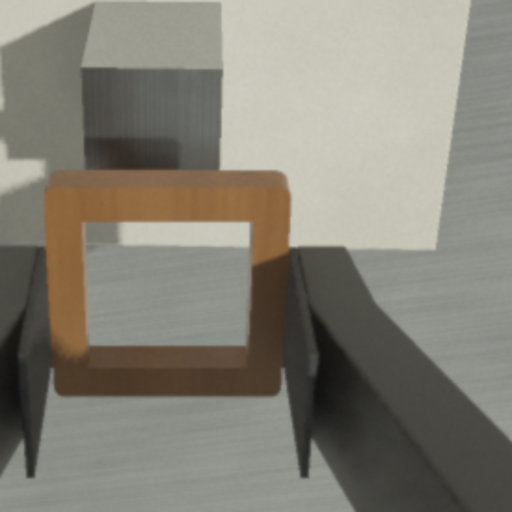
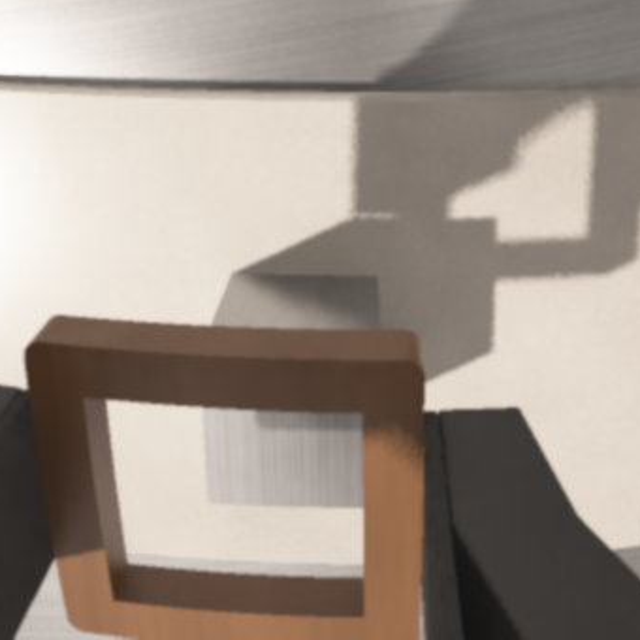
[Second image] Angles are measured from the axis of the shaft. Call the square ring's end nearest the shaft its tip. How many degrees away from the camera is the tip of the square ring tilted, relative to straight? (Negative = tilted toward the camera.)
-3.4°

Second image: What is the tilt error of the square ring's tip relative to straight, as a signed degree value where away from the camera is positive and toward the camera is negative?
-3.4°

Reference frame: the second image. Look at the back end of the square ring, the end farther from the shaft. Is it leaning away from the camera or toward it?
Away

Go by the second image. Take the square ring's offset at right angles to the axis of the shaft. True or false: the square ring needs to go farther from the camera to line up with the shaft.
True

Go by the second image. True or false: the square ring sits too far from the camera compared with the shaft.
False

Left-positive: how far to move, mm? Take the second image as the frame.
-5.0 mm
